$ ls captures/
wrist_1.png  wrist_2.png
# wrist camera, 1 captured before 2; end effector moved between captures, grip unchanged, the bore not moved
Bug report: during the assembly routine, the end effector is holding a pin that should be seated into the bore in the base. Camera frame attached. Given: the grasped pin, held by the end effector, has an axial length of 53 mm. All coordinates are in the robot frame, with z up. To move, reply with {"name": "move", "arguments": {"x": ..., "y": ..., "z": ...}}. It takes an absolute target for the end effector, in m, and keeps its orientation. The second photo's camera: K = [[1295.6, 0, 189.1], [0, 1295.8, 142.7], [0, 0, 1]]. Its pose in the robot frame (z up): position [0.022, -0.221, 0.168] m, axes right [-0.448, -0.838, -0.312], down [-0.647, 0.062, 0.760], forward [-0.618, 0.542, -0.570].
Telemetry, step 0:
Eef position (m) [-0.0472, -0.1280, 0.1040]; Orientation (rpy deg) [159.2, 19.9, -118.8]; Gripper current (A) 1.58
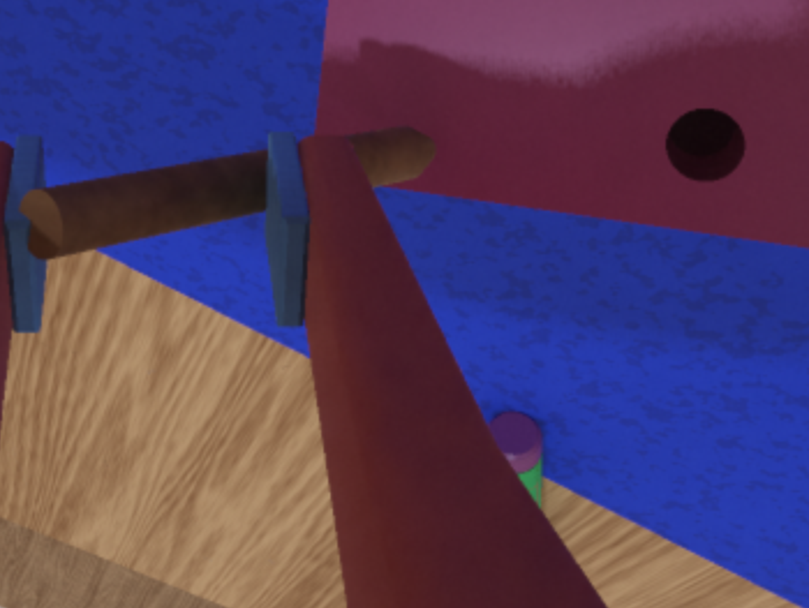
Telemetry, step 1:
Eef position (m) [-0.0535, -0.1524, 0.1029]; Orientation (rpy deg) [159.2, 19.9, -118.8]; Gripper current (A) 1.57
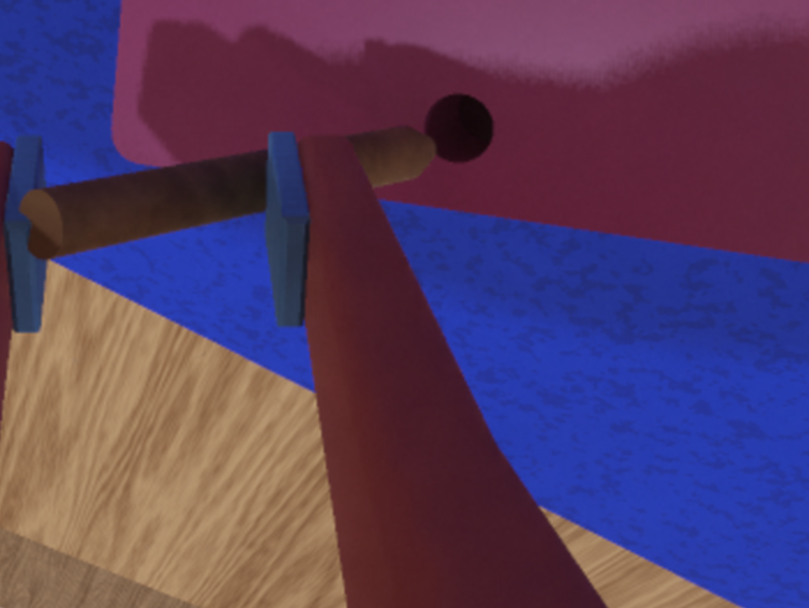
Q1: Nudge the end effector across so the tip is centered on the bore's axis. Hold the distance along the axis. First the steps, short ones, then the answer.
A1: Now at [-0.0535, -0.1524, 0.1029]
Move by [0.0008, -0.0035, -0.0017]
x: -0.0535 + 0.0008 = -0.0527
y: -0.1524 - 0.0035 = -0.1559
z: 0.1029 - 0.0017 = 0.1012
Answer: {"name": "move", "arguments": {"x": -0.0527, "y": -0.1559, "z": 0.1012}}
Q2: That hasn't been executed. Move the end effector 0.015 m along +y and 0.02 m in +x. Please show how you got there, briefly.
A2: Now at [-0.0535, -0.1524, 0.1029]
Move by [0.0200, 0.0150, 0.0000]
x: -0.0535 + 0.0200 = -0.0335
y: -0.1524 + 0.0150 = -0.1374
z: 0.1029 + 0.0000 = 0.1029
Answer: {"name": "move", "arguments": {"x": -0.0335, "y": -0.1374, "z": 0.1029}}
